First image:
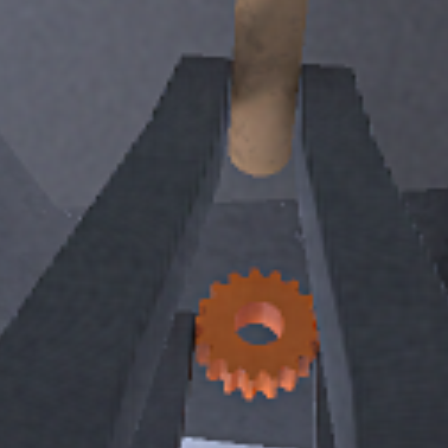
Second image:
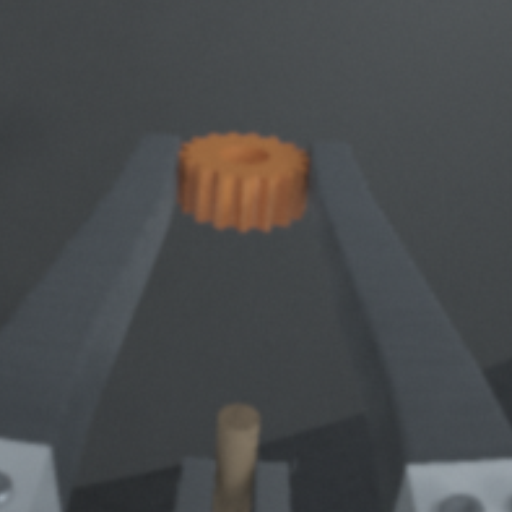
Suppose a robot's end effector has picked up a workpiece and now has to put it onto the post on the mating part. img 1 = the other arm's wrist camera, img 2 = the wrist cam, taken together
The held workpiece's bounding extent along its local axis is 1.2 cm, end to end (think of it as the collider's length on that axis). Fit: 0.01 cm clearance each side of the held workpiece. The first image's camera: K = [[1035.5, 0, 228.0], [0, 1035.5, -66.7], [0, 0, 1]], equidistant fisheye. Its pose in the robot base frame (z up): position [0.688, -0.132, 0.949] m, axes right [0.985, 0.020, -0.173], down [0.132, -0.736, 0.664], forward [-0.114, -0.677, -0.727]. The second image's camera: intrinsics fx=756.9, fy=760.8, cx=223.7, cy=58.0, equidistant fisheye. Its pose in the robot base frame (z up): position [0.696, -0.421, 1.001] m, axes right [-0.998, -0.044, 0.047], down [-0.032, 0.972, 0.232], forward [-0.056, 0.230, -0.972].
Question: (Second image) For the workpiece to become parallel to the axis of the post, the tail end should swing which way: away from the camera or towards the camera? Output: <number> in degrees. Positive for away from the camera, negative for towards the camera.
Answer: -2

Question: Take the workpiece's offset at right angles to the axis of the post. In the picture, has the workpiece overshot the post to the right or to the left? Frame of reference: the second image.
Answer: It has overshot to the left.

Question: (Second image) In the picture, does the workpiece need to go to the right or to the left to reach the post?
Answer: It needs to go to the right.
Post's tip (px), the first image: (260,151)
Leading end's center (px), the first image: (258,323)
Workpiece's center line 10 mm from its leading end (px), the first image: (256,341)
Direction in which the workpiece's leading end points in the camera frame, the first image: [0.04, -0.74, -0.68]
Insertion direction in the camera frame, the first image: [0.03, -0.76, -0.65]
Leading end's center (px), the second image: (241,203)
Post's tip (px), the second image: (238,417)
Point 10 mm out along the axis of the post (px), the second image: (240,389)
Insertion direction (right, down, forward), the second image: [-0.05, 0.96, 0.26]
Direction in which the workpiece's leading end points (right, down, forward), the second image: [-0.06, 0.97, 0.23]
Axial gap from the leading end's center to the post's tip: 65 mm
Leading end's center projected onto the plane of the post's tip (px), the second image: (227,417)
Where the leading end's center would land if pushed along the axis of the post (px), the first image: (276,154)
